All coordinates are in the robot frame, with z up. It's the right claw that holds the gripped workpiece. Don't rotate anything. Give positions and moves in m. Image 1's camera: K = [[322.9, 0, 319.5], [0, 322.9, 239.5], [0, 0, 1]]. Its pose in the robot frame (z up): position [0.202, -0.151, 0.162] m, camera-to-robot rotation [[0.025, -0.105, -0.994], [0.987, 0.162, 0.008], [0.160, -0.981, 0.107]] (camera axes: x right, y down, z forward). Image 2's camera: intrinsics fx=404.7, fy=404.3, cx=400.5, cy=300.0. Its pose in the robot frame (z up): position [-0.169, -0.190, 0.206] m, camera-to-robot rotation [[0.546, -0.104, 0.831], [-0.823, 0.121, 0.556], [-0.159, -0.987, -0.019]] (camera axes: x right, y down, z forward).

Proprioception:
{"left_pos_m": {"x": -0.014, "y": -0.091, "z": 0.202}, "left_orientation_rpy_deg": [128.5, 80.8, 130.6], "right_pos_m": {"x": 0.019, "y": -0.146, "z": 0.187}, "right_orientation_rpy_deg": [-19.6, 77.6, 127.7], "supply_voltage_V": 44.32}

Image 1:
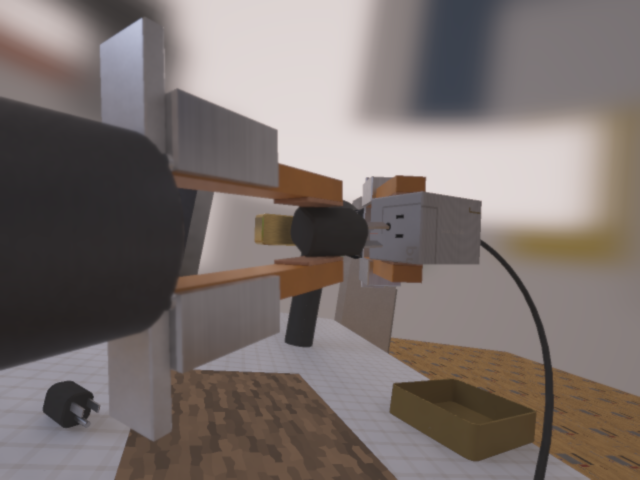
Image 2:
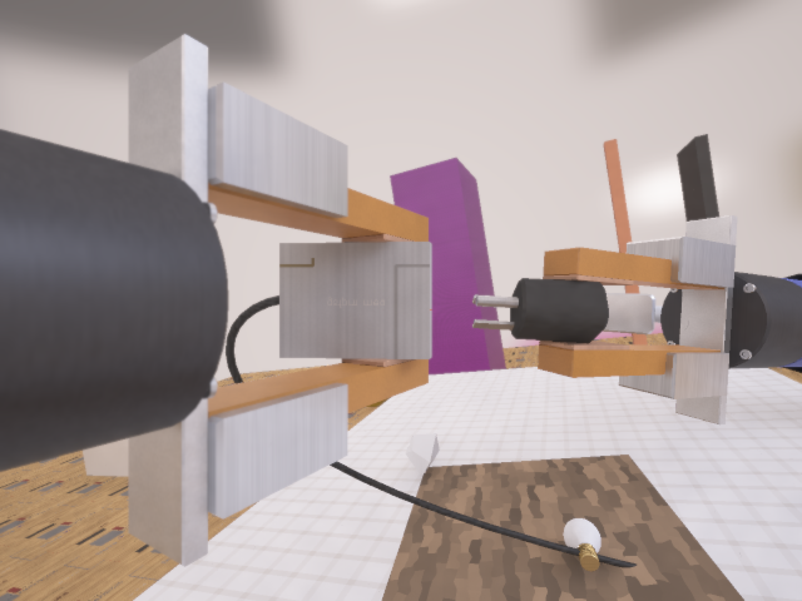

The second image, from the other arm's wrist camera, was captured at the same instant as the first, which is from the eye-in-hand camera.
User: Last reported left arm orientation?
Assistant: [128.5, 80.8, 130.6]
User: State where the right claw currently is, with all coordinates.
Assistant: {"x": 0.019, "y": -0.146, "z": 0.187}
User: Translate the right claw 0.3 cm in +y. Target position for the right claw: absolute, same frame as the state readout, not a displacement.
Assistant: {"x": 0.019, "y": -0.143, "z": 0.187}
